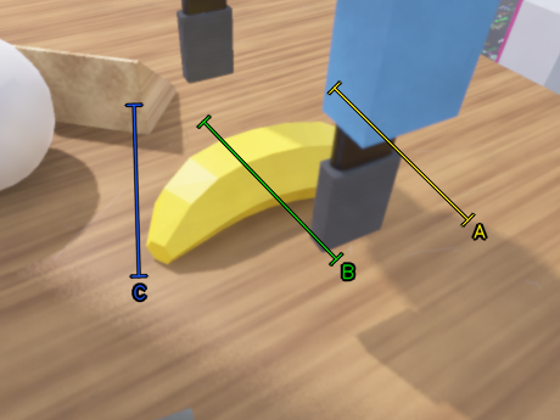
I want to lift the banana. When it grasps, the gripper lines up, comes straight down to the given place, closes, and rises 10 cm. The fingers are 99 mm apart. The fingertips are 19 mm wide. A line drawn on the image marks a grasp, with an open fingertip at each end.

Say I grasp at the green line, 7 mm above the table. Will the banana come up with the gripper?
Yes
